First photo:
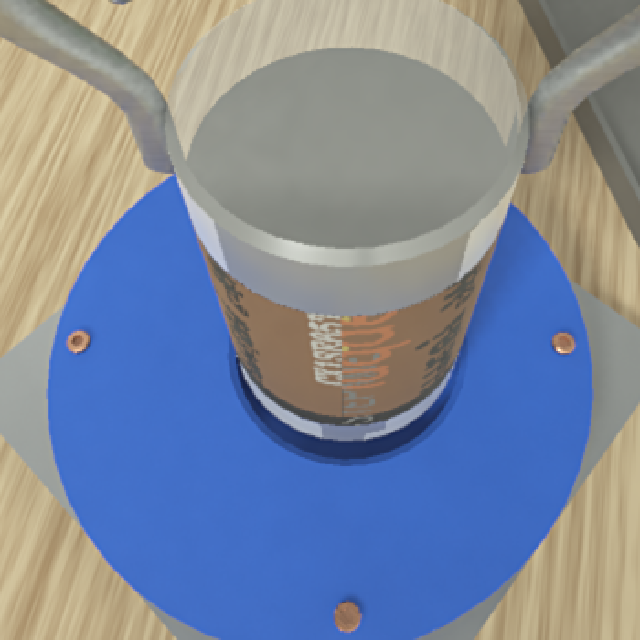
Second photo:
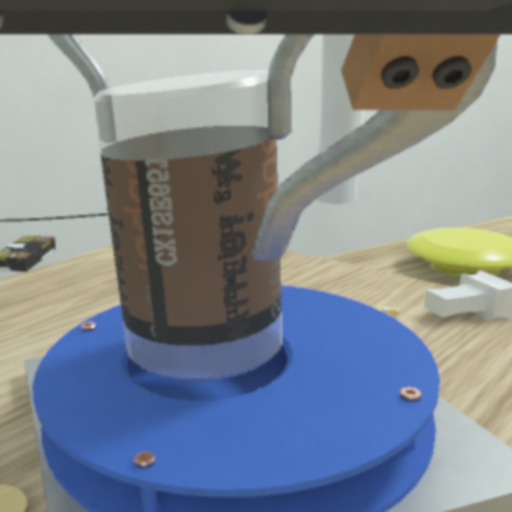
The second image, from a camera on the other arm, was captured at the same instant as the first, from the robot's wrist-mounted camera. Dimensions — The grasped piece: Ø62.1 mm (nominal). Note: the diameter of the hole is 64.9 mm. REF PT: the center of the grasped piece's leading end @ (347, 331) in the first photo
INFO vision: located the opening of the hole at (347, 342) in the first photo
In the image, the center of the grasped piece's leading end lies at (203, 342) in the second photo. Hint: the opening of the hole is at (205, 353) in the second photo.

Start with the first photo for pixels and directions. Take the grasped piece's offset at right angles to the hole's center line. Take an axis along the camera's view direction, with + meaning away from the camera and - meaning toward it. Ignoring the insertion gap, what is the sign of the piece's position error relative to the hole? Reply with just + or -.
+
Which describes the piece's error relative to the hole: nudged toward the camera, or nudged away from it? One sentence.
It's nudged away from the camera.
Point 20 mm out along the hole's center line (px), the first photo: (347, 314)
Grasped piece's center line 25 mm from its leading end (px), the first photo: (347, 292)
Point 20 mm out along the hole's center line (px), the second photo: (201, 309)
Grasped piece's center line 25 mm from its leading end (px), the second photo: (198, 285)
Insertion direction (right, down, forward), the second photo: [0.13, 0.92, 0.37]
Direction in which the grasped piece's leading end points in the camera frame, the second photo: [0.13, 0.92, 0.37]
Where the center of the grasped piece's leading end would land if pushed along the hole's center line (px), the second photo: (204, 355)
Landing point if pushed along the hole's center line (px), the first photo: (347, 338)
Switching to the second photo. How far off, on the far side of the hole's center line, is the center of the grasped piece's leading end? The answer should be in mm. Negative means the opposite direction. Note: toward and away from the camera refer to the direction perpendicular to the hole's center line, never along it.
-1.1
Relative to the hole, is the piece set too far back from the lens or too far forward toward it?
Too far forward toward the lens, 1.1 mm.
